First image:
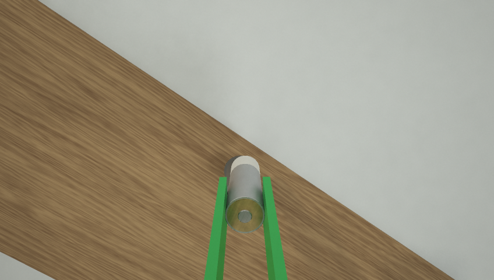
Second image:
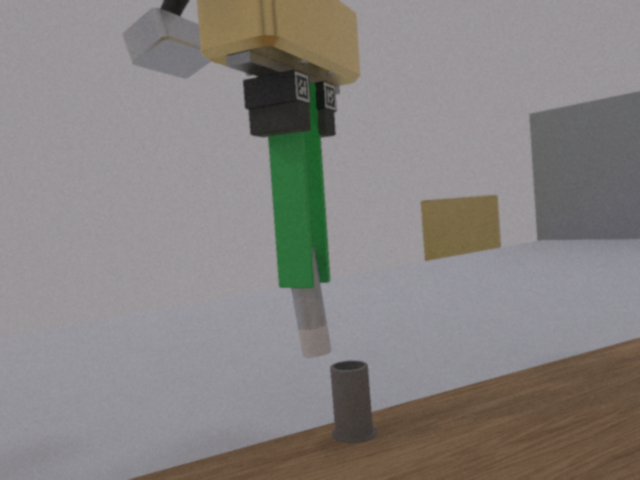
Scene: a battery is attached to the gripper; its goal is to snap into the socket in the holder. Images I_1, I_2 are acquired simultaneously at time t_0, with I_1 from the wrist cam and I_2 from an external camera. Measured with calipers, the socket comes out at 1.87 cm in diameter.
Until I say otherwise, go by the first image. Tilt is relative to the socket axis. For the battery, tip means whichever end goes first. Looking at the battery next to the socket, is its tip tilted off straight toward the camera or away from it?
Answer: Its tip is tilted off away from the camera.
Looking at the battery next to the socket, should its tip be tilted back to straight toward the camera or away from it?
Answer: Its tip should be tilted back toward the camera.
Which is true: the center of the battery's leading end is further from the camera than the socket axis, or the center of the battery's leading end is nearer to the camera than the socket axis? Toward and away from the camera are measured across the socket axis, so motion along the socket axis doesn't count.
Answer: Nearer
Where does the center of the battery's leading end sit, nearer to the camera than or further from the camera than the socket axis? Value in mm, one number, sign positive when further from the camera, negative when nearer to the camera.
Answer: -23
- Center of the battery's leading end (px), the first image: (245, 169)
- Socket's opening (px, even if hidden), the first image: (240, 196)
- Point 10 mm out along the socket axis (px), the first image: (240, 203)
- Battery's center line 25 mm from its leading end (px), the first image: (245, 183)
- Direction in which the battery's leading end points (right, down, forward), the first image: [0.02, -0.24, 0.97]
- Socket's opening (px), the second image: (348, 365)
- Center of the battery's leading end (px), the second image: (317, 353)
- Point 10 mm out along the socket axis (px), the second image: (347, 348)
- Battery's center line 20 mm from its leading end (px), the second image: (311, 321)
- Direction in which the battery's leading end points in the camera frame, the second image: [0.17, 0.99, 0.01]
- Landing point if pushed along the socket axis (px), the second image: (317, 361)
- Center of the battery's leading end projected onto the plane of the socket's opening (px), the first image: (245, 165)
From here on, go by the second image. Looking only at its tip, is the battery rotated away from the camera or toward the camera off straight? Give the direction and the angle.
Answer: Toward the camera, 2.1°
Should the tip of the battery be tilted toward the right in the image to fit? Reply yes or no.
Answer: no
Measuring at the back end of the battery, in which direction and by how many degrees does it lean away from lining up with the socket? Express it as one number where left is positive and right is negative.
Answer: +5.0°
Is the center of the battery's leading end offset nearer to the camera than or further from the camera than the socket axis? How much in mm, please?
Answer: 13 mm further
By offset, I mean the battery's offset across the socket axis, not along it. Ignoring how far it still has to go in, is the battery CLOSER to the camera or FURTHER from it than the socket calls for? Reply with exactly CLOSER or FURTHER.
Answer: FURTHER
